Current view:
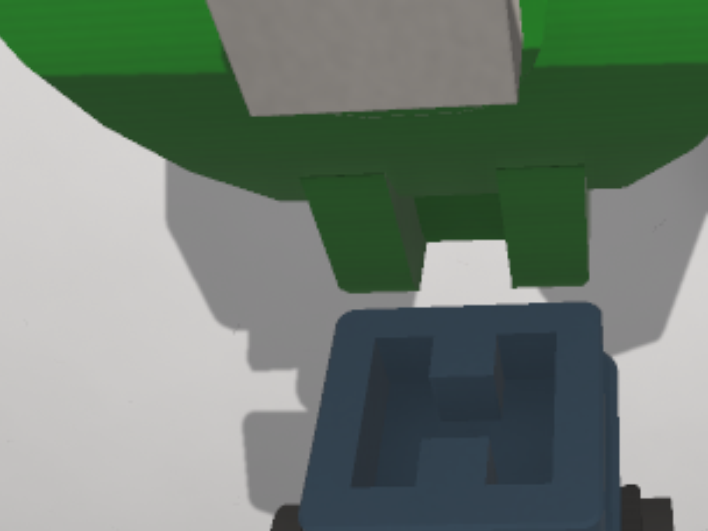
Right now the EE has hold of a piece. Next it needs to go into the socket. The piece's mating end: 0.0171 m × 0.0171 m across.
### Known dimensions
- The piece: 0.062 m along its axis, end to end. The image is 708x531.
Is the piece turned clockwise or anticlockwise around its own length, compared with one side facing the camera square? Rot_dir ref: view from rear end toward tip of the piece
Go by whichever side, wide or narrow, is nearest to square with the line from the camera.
Clockwise
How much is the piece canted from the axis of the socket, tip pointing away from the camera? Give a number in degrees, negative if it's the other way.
0
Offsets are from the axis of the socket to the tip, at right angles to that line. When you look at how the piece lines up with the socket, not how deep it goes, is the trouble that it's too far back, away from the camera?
Yes
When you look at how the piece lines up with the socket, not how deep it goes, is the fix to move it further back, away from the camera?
No
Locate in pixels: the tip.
(474, 210)
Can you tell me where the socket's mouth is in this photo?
(458, 406)
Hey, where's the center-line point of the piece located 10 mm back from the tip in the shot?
(451, 78)
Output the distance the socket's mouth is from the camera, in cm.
8.3 cm
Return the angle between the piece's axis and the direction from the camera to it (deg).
52°
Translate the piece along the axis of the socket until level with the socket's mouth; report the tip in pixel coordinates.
(504, 388)
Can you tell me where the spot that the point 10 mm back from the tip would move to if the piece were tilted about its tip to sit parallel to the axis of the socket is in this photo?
(452, 78)
